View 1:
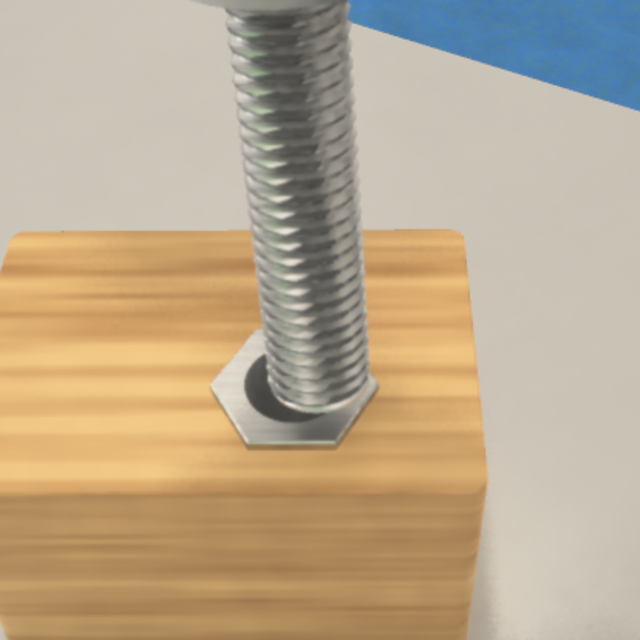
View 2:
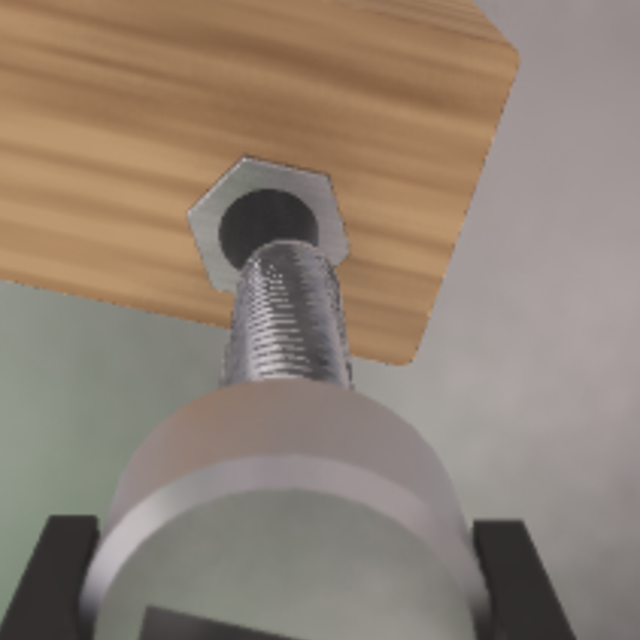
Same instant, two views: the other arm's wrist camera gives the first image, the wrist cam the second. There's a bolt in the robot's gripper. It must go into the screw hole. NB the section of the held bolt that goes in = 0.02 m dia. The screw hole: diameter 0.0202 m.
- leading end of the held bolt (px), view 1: (319, 380)
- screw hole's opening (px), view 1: (294, 382)
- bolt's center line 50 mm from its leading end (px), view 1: (300, 157)
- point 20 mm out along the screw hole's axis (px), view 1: (290, 316)
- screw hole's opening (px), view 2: (268, 235)
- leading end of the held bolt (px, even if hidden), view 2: (288, 285)
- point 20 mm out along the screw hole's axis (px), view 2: (266, 283)
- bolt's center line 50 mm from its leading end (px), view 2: (287, 398)
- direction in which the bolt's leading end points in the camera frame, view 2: [0.03, -0.23, 0.97]
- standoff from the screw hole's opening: 7.9 mm
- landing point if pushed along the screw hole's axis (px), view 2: (288, 267)
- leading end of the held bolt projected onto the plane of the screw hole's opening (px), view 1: (320, 406)

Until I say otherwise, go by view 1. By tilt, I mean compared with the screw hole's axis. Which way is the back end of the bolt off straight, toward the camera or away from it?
Away from the camera, by 10°.

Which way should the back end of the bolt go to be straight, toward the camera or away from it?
Toward the camera, by 10°.

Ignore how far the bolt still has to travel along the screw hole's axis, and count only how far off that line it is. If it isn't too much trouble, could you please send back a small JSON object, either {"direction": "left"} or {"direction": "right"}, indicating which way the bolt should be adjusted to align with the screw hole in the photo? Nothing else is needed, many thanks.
{"direction": "left"}

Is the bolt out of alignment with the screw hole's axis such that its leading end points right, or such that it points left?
right

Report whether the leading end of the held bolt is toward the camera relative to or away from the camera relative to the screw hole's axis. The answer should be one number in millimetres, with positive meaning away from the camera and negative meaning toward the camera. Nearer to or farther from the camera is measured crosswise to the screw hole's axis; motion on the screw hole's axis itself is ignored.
-6.3

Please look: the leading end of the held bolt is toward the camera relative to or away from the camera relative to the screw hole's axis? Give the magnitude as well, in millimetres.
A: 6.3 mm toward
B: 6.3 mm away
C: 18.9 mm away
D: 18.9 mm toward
A

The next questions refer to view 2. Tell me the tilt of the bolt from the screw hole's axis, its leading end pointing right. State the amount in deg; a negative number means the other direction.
+1
